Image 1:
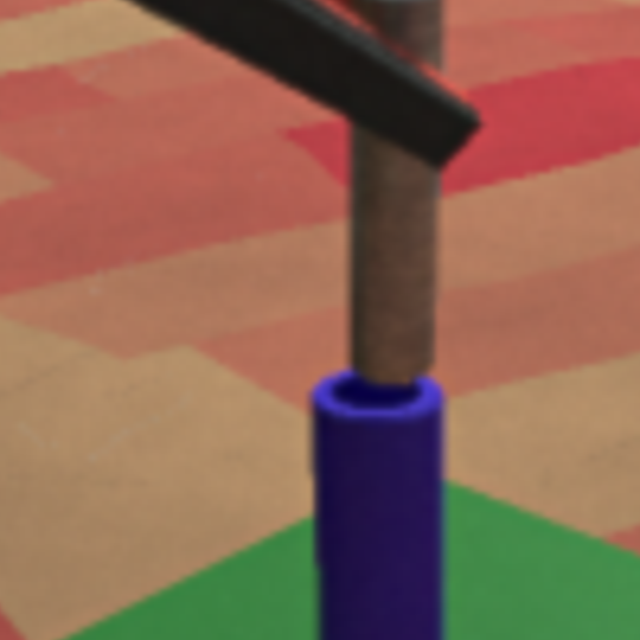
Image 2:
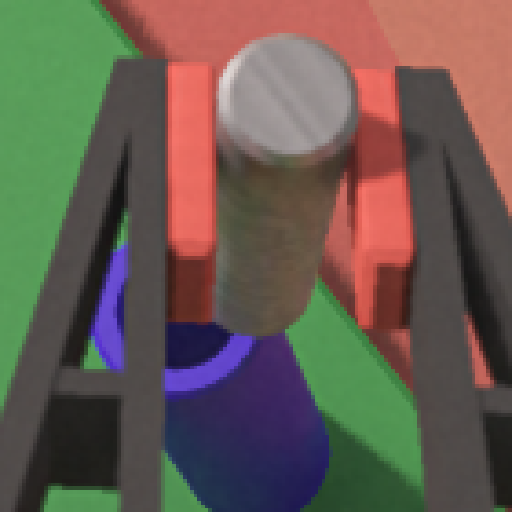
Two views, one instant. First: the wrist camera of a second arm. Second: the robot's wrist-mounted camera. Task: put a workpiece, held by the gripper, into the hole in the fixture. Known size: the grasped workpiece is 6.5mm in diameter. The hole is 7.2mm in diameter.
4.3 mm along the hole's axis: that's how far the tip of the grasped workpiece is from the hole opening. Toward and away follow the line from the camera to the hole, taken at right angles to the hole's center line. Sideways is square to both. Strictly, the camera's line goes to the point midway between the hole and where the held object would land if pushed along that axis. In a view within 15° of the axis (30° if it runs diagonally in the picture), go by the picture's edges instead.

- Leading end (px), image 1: (391, 365)
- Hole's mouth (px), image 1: (376, 391)
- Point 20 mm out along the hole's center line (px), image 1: (370, 145)
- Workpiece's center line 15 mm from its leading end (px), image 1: (394, 189)
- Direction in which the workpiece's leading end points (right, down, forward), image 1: [0.03, 0.70, 0.71]
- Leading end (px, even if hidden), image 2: (254, 283)
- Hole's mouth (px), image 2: (177, 309)
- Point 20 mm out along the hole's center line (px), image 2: (122, 208)
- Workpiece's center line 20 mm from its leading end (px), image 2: (275, 174)
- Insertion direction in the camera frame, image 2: [0.22, 0.35, 0.91]
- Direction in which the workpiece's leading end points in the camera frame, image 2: [0.05, 0.36, 0.93]
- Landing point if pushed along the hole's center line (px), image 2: (263, 303)
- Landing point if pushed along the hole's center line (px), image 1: (391, 417)
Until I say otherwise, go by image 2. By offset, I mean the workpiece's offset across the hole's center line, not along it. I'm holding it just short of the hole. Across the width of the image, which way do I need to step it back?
To the left.
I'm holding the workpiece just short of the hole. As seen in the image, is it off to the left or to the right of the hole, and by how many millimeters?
To the right, 4.5 mm
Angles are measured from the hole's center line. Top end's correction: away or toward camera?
away
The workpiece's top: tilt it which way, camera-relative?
Away from the camera.
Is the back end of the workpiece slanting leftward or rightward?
It slants rightward.
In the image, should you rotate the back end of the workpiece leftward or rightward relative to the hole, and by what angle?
Leftward, 9°
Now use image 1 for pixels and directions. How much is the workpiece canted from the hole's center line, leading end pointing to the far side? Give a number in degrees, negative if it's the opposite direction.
+9
